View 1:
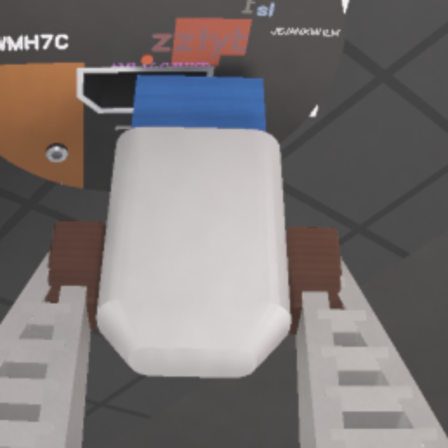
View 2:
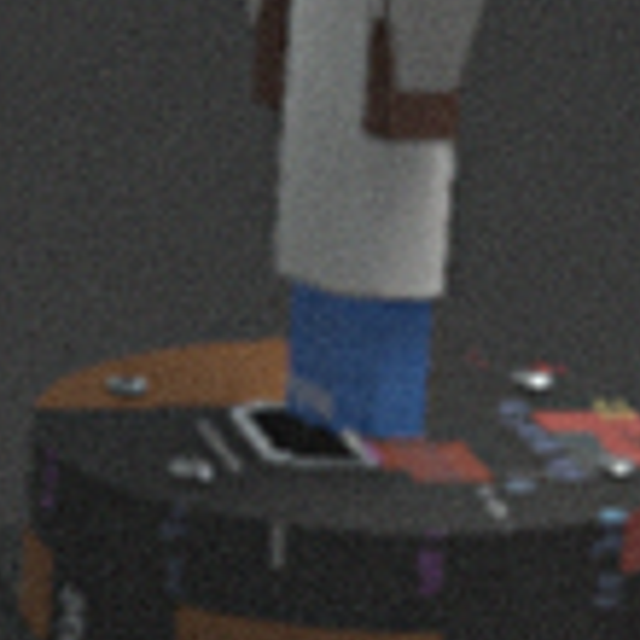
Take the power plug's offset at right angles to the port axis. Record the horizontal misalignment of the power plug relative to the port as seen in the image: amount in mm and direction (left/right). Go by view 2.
4.6 mm right
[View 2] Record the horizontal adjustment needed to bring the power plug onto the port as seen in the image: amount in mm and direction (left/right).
4.6 mm left
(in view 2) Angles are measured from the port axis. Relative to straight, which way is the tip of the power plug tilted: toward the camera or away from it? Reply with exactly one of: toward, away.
toward
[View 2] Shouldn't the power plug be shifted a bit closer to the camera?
No
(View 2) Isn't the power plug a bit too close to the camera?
Yes
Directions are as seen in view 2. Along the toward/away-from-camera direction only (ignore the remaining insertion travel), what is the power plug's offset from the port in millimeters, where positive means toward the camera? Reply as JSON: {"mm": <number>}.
{"mm": 8.0}
